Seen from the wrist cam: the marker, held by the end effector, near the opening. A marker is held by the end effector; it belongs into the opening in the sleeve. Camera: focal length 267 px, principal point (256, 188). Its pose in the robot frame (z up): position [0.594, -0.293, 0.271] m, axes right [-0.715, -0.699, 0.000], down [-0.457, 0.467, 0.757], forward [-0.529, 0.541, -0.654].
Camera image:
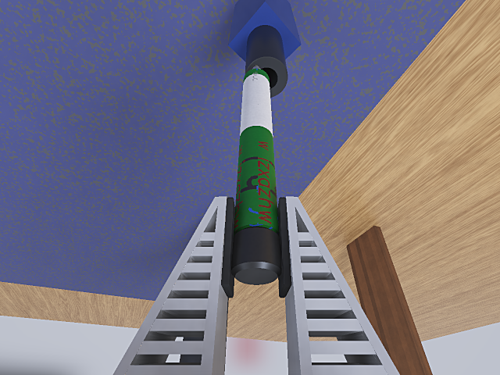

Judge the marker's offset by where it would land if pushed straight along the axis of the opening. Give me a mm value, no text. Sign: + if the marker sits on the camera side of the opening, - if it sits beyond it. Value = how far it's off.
10.2
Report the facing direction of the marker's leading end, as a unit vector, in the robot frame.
[0.00, 0.00, -1.00]
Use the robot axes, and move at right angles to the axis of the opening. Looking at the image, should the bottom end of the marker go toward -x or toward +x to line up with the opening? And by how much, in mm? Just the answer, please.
-x, 10.9 mm
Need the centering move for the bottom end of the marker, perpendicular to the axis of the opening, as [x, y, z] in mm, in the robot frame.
[-10.9, 3.4, 0.0]
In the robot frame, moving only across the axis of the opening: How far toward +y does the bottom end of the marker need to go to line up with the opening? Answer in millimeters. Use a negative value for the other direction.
3.4
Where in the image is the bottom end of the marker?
(256, 66)
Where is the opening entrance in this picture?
(266, 78)
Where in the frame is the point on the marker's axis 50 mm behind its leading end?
(256, 127)
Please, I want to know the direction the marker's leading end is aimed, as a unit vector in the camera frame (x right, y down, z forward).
[0.00, -0.76, 0.65]
